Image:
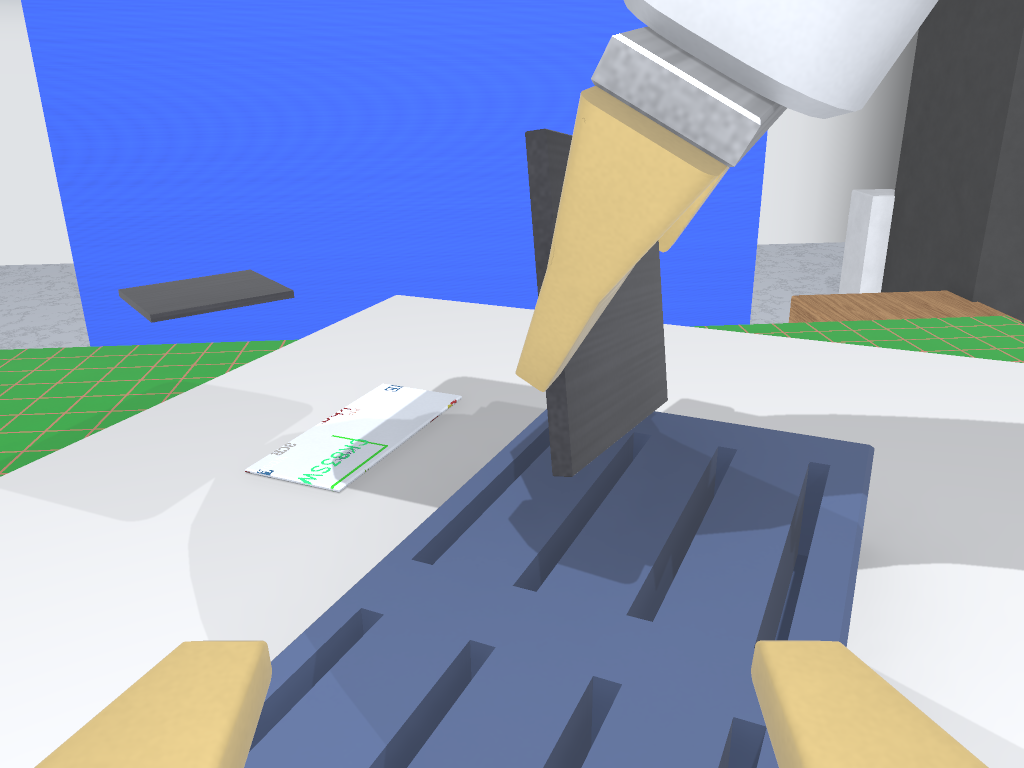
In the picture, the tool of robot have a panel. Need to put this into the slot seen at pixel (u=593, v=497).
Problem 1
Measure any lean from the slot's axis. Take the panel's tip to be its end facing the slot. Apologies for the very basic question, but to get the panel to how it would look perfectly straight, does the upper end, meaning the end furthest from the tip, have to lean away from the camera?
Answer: No

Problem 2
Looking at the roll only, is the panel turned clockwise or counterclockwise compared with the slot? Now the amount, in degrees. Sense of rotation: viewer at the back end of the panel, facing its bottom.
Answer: 1° counterclockwise

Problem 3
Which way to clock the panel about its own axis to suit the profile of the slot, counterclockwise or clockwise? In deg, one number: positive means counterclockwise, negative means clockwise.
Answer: -1

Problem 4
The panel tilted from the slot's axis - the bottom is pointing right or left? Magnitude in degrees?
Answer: 6° right

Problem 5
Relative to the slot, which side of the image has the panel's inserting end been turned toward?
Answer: Right

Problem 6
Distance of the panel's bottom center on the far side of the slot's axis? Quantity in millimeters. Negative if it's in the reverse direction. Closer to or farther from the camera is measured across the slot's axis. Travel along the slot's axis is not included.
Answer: 11.4
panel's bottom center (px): (619, 432)
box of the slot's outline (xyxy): [512, 432, 651, 591]
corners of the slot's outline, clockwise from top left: (633, 432), (651, 435), (536, 591), (512, 585)
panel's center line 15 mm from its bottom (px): (614, 357)
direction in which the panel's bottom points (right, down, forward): [0.09, 0.98, 0.15]
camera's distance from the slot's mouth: 16.2 cm
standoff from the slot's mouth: 8.7 mm
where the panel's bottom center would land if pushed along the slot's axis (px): (618, 471)
